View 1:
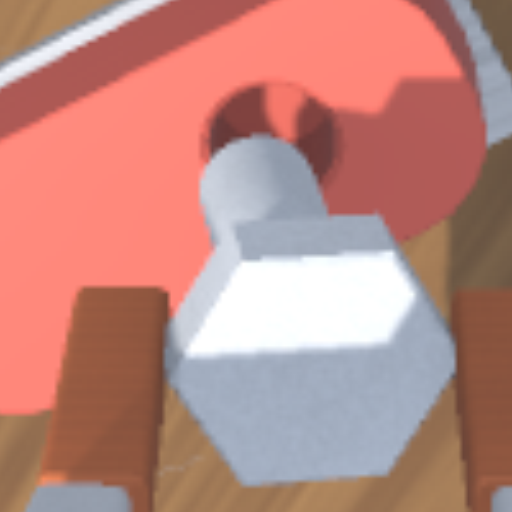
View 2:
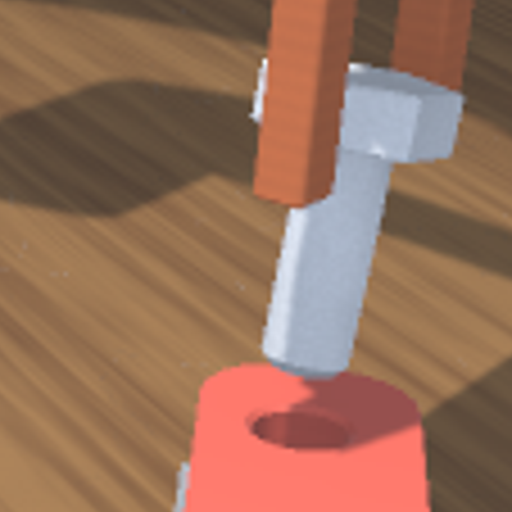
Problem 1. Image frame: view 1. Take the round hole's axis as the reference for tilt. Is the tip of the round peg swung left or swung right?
It's swung left.

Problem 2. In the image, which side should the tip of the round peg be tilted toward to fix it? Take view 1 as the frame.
Right

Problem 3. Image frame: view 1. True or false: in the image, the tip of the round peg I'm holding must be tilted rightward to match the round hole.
True

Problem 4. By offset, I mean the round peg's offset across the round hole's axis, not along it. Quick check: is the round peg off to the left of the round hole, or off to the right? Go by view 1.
It's off to the left.

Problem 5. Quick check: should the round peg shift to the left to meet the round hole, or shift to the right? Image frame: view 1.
It should shift to the right.
